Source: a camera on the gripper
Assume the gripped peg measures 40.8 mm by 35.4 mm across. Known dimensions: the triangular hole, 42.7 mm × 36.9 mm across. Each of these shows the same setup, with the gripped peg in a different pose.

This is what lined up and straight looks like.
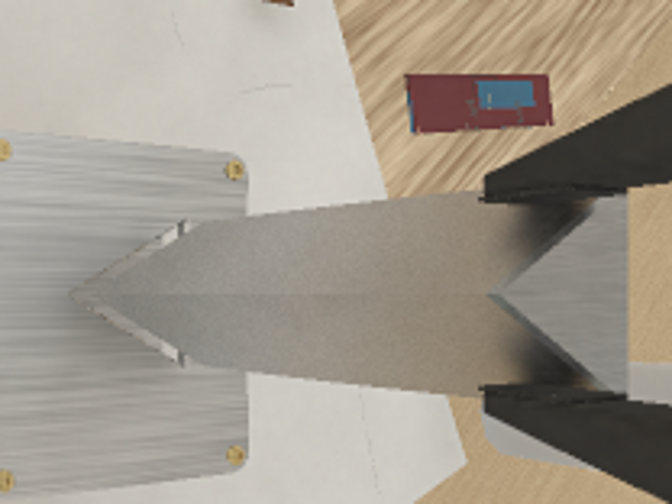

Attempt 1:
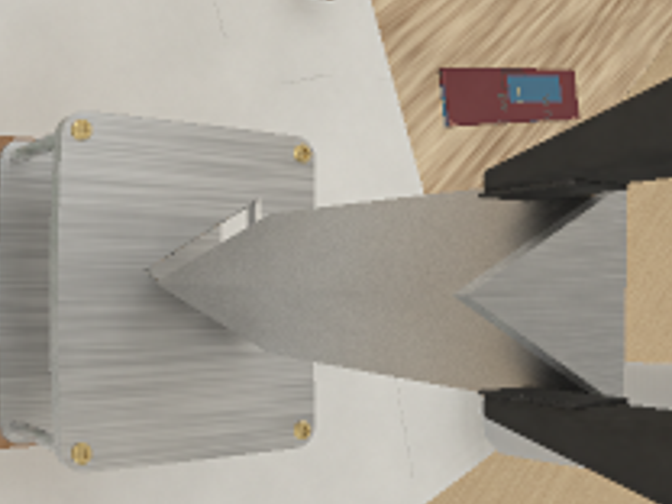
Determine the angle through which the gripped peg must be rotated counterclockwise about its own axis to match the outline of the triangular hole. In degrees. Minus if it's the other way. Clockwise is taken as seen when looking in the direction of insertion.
0.0
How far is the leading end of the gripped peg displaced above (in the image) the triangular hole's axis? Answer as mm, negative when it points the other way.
-3.3
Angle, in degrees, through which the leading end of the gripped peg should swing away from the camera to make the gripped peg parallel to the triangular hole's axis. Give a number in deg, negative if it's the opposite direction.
-9.4
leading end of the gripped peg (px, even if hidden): (231, 283)
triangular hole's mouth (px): (222, 272)
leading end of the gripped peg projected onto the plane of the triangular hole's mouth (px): (220, 283)

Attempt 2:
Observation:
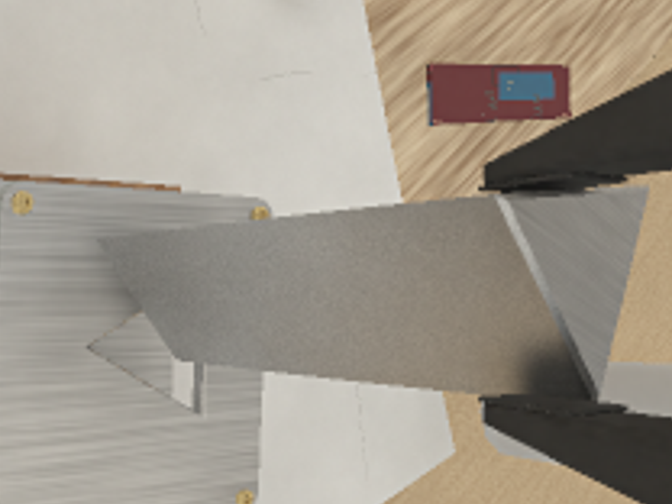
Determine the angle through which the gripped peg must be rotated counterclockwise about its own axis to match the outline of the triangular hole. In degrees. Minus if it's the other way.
23.0
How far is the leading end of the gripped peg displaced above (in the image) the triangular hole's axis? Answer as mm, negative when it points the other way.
18.2
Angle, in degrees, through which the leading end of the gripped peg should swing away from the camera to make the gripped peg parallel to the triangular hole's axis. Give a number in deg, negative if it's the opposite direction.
-2.8
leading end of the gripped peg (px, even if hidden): (165, 275)
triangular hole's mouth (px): (168, 344)
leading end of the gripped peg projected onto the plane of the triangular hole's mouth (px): (163, 274)

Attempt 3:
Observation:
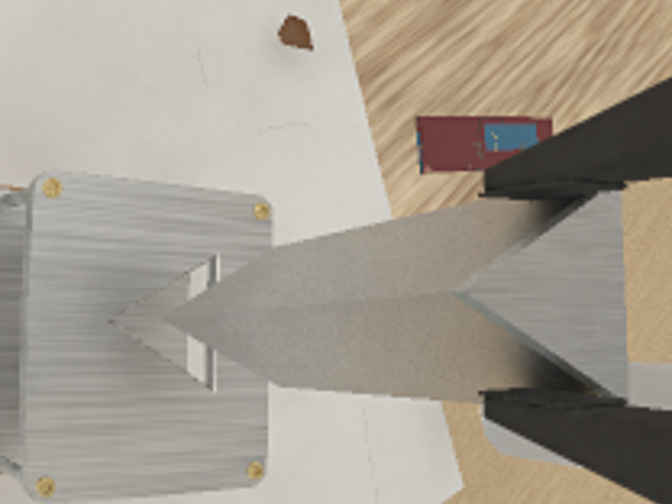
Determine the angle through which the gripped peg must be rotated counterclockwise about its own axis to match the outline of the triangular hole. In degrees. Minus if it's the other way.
-2.4
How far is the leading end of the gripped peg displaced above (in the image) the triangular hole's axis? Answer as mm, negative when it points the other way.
2.1
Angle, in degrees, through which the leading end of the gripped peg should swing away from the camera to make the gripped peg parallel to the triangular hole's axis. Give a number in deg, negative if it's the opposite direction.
-10.3
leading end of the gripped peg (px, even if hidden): (237, 317)
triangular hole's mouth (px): (182, 322)
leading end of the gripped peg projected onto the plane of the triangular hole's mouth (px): (186, 315)

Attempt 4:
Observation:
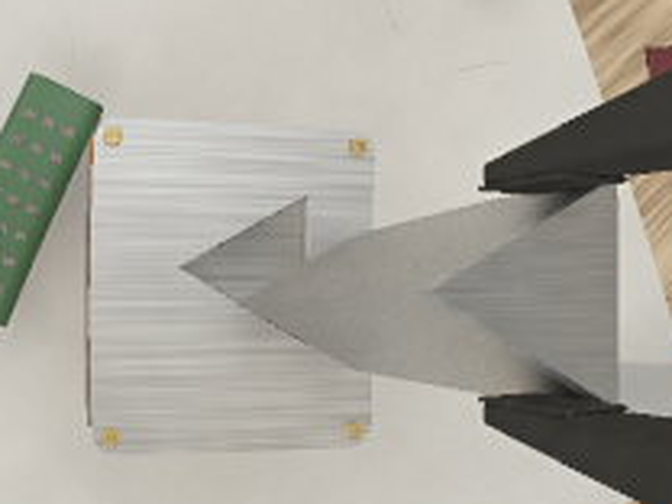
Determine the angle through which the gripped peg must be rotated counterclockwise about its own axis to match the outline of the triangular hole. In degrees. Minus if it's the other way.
0.0
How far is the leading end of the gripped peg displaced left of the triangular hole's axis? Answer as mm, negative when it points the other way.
-14.9
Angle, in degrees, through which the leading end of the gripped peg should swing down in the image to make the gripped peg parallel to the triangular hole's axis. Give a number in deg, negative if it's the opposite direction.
-2.7
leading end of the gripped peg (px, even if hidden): (315, 302)
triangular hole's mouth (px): (264, 268)
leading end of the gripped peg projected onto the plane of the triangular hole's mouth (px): (313, 302)

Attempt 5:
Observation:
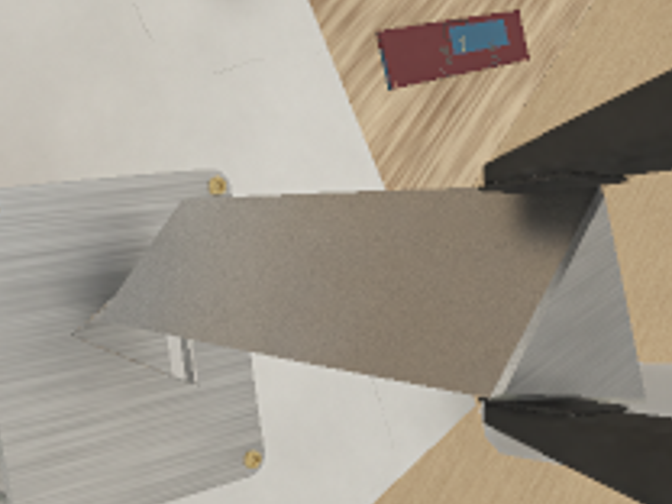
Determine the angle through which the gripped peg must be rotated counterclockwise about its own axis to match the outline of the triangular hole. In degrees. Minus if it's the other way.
-15.3
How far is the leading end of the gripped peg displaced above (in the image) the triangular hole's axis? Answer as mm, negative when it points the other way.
10.5
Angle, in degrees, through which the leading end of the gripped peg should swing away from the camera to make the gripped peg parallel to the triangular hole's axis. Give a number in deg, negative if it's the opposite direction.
-0.4
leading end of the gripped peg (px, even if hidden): (169, 284)
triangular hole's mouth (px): (150, 321)
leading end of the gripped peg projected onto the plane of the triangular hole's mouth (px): (141, 284)
